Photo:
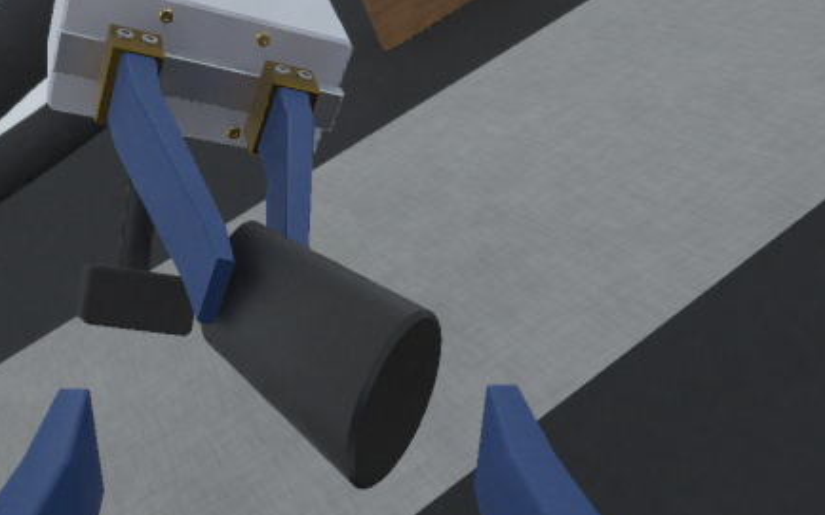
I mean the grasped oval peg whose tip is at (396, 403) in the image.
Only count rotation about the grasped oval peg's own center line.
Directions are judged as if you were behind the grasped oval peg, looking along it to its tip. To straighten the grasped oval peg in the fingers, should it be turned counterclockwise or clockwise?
clockwise
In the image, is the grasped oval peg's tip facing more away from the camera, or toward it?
toward
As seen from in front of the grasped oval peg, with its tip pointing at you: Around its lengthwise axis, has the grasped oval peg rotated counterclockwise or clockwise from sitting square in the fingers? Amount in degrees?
9° clockwise
